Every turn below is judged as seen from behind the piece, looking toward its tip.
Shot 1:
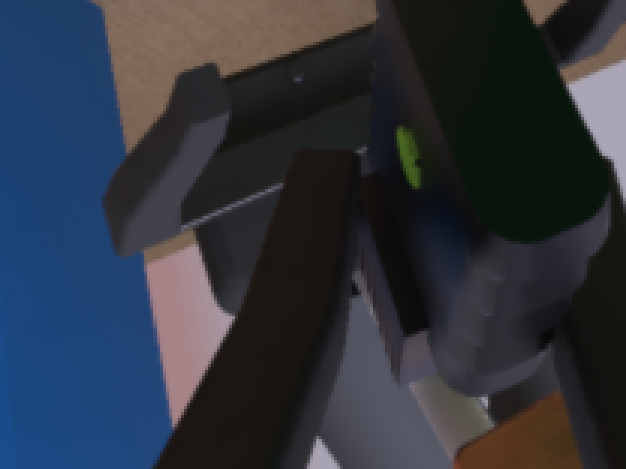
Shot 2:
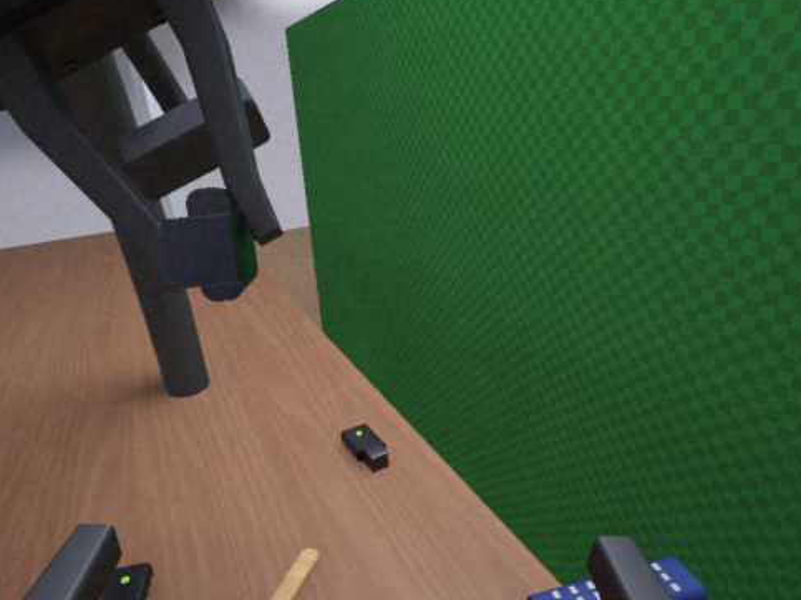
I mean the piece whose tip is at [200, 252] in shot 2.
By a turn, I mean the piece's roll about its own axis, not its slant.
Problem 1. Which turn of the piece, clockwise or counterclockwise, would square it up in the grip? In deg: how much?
clockwise, 23°

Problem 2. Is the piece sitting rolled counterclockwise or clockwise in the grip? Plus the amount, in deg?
counterclockwise, 23°
